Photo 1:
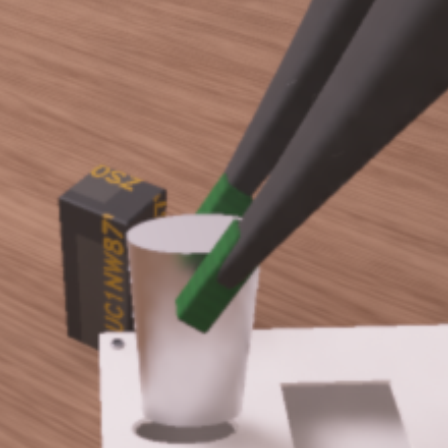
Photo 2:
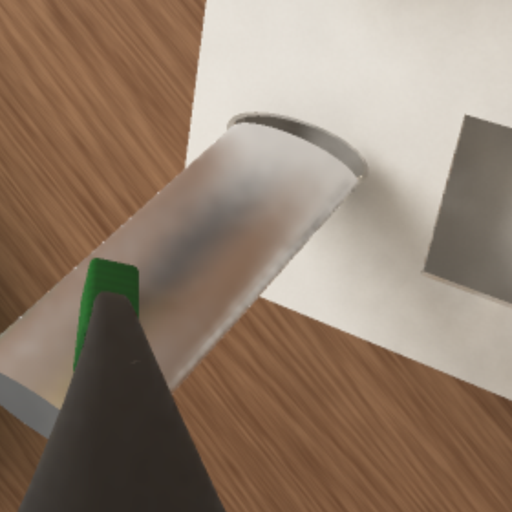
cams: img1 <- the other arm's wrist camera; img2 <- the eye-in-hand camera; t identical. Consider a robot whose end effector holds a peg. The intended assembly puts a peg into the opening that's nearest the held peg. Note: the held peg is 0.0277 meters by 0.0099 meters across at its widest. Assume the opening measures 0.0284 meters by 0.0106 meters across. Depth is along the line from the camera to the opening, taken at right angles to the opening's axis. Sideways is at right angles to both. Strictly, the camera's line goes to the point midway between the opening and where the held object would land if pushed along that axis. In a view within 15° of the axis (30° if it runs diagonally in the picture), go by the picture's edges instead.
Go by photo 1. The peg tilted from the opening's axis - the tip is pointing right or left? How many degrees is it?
Right, 2.0°
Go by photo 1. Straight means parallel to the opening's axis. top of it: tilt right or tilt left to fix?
right
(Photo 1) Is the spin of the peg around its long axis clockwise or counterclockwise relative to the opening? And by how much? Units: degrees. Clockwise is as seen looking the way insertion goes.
Clockwise, 2.7°
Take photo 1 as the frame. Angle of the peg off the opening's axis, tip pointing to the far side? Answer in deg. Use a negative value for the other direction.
14.0
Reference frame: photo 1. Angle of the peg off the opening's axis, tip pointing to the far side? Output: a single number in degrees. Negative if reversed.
14.0
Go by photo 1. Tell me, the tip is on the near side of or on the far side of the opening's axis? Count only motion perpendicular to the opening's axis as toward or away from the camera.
Far side
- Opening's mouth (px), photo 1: (185, 427)
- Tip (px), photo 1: (192, 410)
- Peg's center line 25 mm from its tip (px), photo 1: (193, 362)
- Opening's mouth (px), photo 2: (294, 149)
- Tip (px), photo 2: (291, 156)
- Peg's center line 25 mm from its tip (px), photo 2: (219, 228)
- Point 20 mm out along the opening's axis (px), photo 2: (248, 185)
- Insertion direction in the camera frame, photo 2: [0.54, -0.36, 0.76]
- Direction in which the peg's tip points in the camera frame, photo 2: [0.60, -0.53, 0.59]
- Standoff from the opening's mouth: 0.57 cm
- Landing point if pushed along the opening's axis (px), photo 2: (304, 146)
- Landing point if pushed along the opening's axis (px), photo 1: (190, 424)
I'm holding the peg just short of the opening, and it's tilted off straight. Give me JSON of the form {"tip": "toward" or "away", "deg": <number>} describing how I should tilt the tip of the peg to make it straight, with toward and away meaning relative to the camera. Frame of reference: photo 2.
{"tip": "away", "deg": 13.3}
